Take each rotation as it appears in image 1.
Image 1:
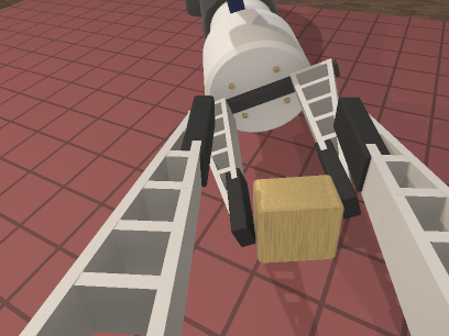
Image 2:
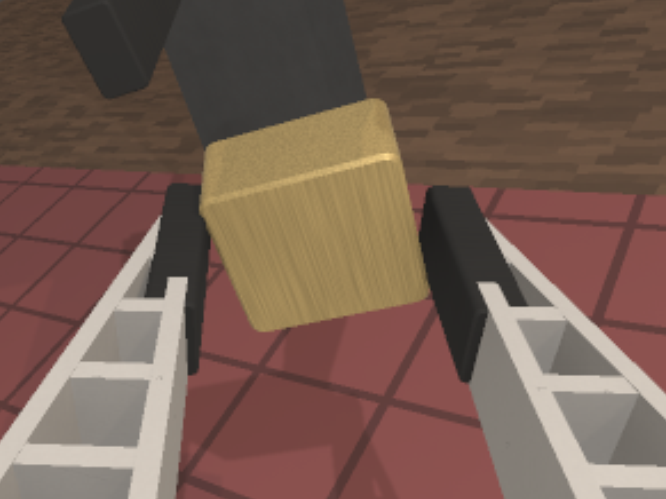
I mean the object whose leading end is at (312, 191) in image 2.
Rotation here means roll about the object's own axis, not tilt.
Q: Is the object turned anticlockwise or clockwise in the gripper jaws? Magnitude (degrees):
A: clockwise, 18.2 deg
